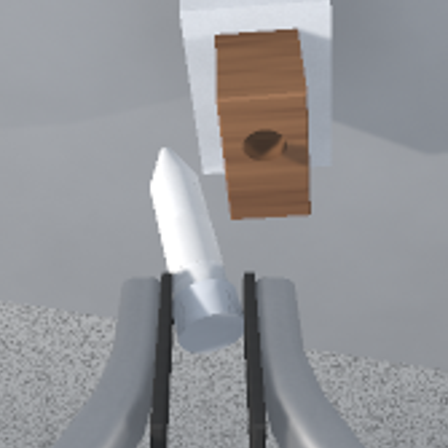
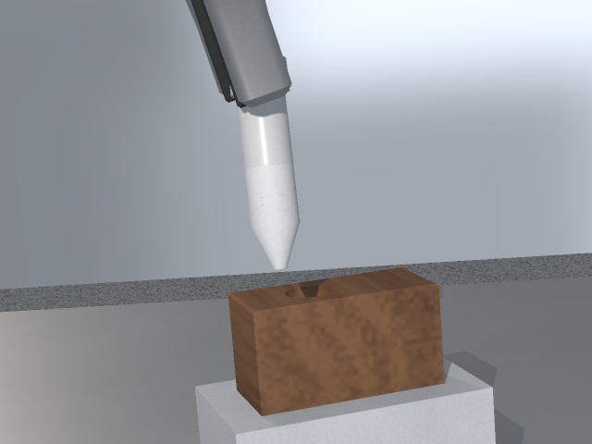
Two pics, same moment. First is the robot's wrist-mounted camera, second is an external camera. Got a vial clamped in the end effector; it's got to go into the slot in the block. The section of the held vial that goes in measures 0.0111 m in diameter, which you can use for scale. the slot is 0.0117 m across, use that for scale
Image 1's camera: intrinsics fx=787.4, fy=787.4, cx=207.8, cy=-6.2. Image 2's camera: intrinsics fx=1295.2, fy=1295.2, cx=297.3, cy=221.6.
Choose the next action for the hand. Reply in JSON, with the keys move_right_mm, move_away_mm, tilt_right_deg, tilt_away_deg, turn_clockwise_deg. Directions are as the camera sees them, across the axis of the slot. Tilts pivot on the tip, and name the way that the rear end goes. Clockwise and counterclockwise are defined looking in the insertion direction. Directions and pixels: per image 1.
{"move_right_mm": 24.6, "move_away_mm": 11.6, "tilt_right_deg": -13, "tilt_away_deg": -1, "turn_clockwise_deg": 0}
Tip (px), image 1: (166, 151)
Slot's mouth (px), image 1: (264, 145)
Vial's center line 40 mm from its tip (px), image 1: (204, 300)
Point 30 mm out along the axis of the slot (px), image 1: (272, 243)
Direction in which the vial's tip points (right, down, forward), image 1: [-0.23, -0.59, 0.78]
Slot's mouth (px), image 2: (308, 291)
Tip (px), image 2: (280, 269)
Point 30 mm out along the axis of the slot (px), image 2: (299, 171)
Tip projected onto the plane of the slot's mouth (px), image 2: (284, 321)
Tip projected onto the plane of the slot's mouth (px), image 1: (168, 114)
